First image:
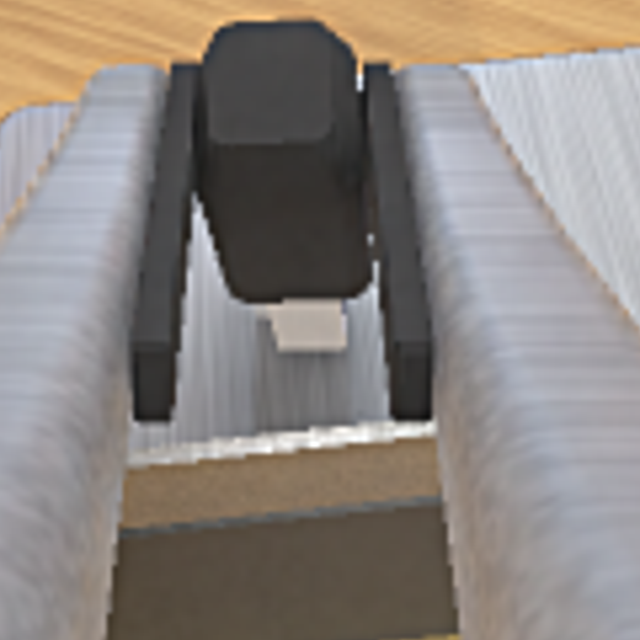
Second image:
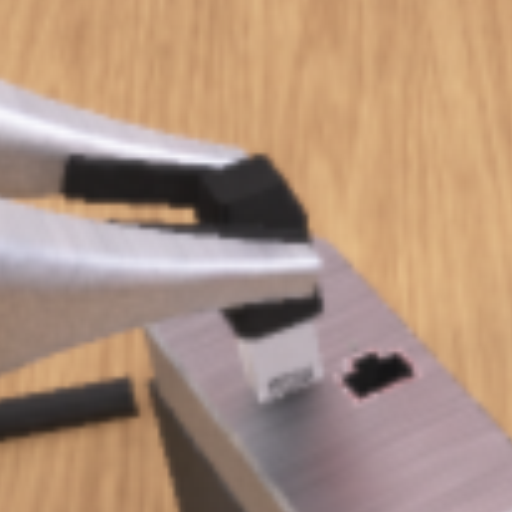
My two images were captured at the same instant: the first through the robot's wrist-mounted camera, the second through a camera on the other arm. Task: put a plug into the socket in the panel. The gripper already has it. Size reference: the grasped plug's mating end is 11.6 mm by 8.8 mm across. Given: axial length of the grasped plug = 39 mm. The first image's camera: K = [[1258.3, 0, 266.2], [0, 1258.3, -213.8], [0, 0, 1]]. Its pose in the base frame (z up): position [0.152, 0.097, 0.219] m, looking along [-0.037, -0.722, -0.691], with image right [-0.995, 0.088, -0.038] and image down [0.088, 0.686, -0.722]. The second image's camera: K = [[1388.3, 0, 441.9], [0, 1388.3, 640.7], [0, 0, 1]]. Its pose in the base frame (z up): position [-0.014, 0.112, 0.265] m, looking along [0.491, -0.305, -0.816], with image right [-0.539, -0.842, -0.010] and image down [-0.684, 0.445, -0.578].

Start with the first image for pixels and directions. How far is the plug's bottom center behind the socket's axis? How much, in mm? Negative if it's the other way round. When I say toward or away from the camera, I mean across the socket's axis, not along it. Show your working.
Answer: The first image: bottom at (312, 289), socket at (355, 159)
The second image: bottom at (285, 379), socket at (378, 375)
Let g be the gap along the axis, d the offset away from the first image's camera, and s the offset to the right in the first image
s ≈ -4.5 mm
In the first image it looks -12.5 mm out along the axis: 0.5 g + 0.87 d + 0.03 s = -12.5
In the second image it looks 0.2 mm out along the axis: 0.72 g + 0.25 d - 0.64 s = 0.2
Solving: g = 1.5 mm, d = -15.1 mm
=> -15.1
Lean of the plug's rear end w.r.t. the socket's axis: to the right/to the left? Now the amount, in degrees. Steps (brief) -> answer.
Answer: Bottom at (312, 289)
30 mm back along its center line: (281, 139)
If it were straight, that would be at (307, 127)
The difference has a component of 25.2 px to the left
At about 12.2 px/mm, that's 25.2 / 12.2 = 2.1 mm
Its rear end leans asin(2.1 / 30) = 4° that way, so its bottom points to the right
=> 4° left
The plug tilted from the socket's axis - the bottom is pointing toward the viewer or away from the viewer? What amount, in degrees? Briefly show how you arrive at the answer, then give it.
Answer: Bottom at (312, 289)
30 mm back along its center line: (281, 139)
If it were straight, that would be at (307, 127)
The difference has a component of 12.2 px toward the viewer
At about 10.86 px/mm, that's 12.2 / 10.86 = 1.1 mm
Its rear end leans asin(1.1 / 30) = 2° that way, so its bottom points away from the viewer
=> 2° away
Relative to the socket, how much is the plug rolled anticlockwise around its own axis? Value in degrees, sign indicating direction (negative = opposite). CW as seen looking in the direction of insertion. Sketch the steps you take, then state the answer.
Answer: Across its bottom, its midline runs from (267, 291) to (356, 287)
Matched to the socket, that would run from (268, 295) to (356, 283)
So it's rolled about 5° clockwise
=> -5
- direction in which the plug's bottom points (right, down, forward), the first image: [0.11, 0.69, 0.71]
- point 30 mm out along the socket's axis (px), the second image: (368, 233)
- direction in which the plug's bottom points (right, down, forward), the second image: [0.07, 0.61, 0.79]
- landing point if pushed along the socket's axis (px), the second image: (286, 386)
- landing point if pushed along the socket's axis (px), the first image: (312, 296)
